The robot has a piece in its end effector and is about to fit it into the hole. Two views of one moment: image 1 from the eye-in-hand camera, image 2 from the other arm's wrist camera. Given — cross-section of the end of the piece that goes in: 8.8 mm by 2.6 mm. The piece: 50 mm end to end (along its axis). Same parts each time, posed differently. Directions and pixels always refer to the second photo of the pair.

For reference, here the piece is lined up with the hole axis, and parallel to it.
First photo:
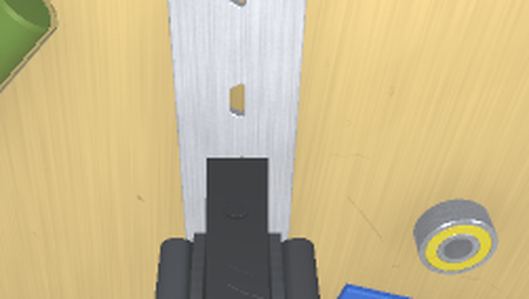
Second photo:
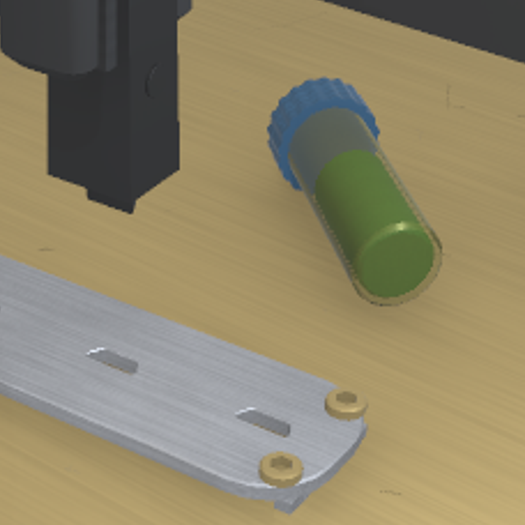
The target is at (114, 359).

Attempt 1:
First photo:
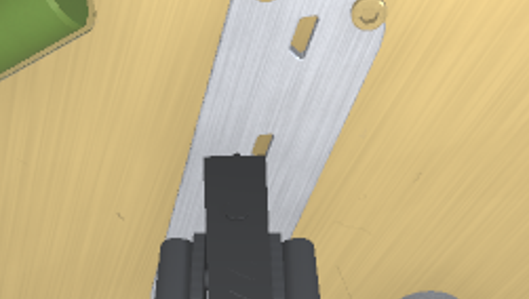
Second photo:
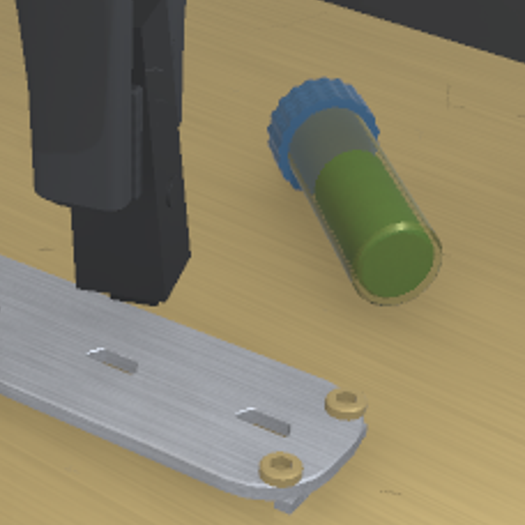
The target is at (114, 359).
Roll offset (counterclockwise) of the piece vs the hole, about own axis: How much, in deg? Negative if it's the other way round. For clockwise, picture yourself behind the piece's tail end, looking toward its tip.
15

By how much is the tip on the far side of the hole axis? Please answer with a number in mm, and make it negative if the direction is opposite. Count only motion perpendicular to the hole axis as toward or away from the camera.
4.9

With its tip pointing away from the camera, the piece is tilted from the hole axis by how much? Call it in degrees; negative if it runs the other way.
4
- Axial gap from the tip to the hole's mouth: 8.9 mm

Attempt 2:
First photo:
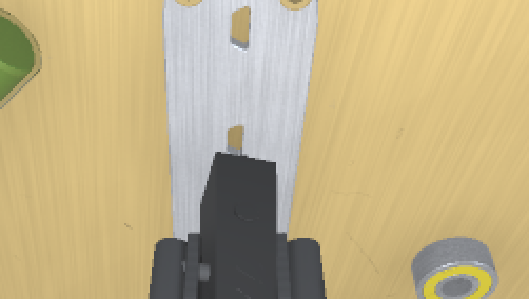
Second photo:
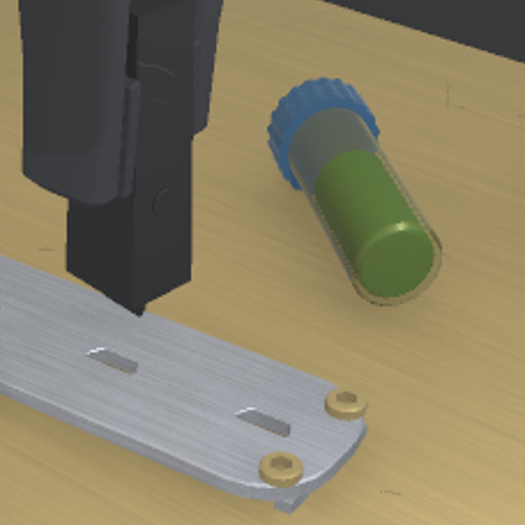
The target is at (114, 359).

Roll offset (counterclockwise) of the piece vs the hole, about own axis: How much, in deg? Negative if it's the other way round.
-12

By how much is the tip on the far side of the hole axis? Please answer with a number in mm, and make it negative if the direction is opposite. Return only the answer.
-2.1

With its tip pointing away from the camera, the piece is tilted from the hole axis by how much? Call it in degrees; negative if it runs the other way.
1
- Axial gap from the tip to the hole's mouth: 12.4 mm

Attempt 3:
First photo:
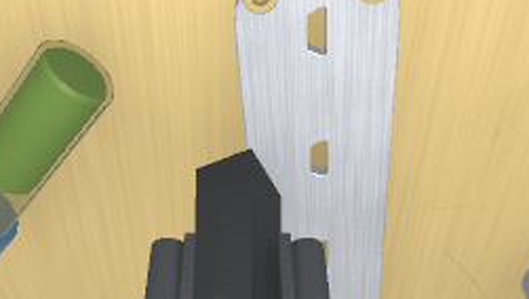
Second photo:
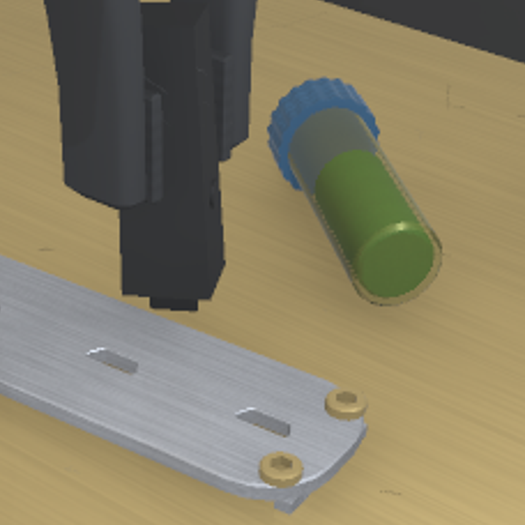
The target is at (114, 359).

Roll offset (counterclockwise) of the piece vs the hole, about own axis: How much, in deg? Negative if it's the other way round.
21

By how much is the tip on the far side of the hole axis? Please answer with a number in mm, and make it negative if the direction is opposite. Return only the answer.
14.5

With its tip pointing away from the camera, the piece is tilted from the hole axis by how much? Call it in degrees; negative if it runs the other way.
-4
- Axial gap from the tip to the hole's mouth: 1.4 mm

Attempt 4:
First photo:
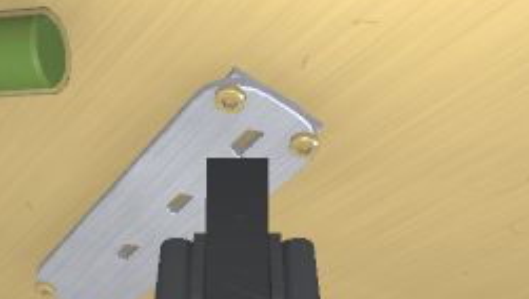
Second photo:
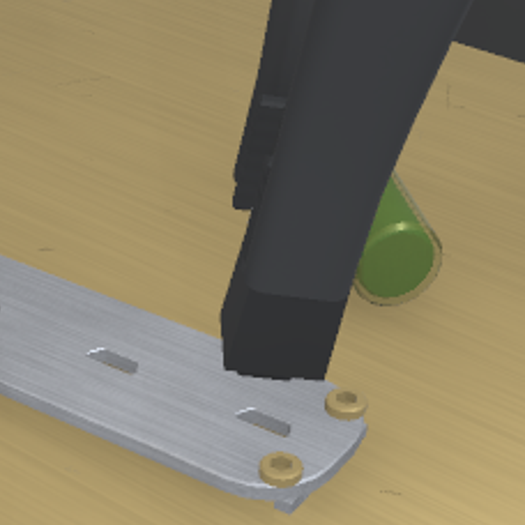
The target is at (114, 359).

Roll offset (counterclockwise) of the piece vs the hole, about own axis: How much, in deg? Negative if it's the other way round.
36

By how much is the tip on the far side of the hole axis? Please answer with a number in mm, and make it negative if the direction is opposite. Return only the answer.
-15.0

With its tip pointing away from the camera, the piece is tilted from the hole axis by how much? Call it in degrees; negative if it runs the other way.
6
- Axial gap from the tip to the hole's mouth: 8.7 mm
